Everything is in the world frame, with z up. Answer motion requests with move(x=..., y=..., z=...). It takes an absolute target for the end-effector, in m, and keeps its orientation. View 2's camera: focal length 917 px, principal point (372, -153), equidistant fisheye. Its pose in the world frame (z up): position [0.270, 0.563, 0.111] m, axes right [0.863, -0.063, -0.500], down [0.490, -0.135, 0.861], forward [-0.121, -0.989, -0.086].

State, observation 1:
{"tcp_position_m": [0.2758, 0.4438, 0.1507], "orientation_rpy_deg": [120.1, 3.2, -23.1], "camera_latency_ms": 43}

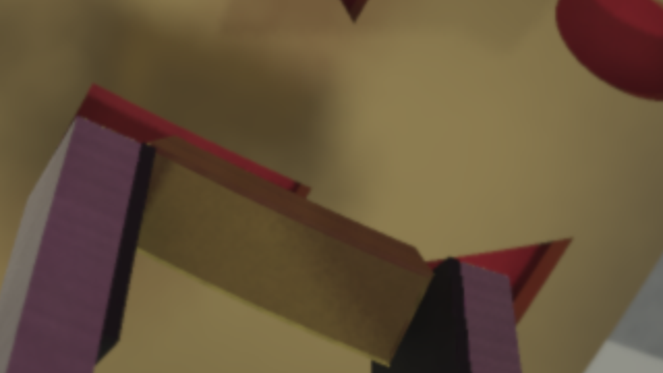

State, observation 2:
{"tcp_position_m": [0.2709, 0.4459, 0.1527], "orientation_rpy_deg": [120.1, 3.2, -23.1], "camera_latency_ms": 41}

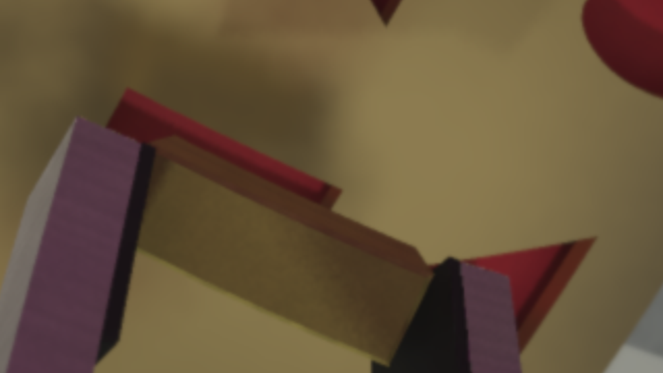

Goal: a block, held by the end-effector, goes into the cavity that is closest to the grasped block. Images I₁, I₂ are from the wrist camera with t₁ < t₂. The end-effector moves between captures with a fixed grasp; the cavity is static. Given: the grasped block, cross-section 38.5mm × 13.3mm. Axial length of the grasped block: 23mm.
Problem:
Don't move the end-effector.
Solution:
move(x=0.2709, y=0.4459, z=0.1527)
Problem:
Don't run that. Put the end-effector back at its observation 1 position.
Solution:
move(x=0.2758, y=0.4438, z=0.1507)
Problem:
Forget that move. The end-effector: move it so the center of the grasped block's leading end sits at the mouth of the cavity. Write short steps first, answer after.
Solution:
Now at [0.2709, 0.4459, 0.1527]
Move by [-0.0132, -0.0224, 0.0057]
x: 0.2709 - 0.0132 = 0.2577
y: 0.4459 - 0.0224 = 0.4235
z: 0.1527 + 0.0057 = 0.1584
So: move(x=0.2577, y=0.4235, z=0.1584)
